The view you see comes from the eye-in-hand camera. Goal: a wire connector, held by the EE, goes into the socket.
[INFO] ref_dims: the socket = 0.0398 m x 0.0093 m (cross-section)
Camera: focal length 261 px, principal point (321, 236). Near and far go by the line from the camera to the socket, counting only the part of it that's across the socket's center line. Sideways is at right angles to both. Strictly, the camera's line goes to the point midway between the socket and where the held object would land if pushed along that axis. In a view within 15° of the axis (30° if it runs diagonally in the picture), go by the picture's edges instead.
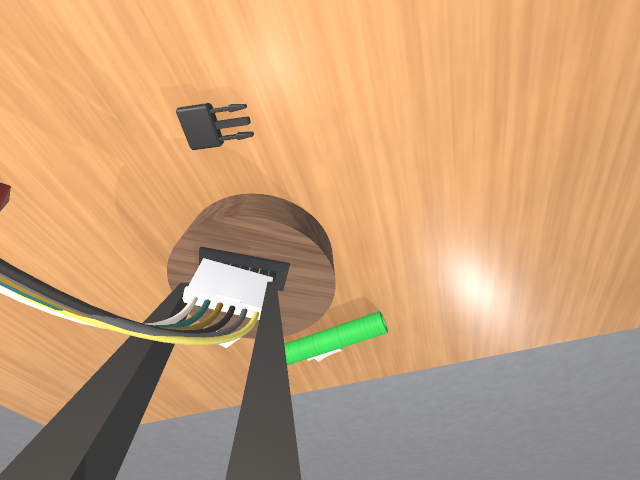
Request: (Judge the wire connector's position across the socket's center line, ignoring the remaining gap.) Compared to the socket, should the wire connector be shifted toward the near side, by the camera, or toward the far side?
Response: Toward the far side, 6.3 mm.

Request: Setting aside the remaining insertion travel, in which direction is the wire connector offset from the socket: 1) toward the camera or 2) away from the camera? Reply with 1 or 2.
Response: 1

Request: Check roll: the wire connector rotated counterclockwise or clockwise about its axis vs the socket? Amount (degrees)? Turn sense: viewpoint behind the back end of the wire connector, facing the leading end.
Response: 8° clockwise

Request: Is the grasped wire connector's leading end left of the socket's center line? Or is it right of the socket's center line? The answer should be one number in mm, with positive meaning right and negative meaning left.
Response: -3.0

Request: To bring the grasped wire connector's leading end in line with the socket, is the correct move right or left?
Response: right

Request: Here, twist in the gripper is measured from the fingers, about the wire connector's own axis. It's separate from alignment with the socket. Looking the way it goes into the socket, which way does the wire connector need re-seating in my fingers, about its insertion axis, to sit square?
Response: Counterclockwise

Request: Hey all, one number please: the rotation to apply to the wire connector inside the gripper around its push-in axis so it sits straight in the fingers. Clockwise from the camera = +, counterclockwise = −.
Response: -22°

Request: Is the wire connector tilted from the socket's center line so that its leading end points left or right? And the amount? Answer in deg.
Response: 1° left
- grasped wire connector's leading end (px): (237, 273)
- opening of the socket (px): (243, 271)
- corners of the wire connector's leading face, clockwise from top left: (203, 257), (273, 277), (268, 287), (201, 268)
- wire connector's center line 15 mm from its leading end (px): (231, 292)
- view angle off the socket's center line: 43°

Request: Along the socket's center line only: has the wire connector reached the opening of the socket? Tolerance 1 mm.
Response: no
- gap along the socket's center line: 9.5 mm
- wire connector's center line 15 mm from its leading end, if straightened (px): (230, 292)
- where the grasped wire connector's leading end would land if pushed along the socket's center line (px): (241, 262)
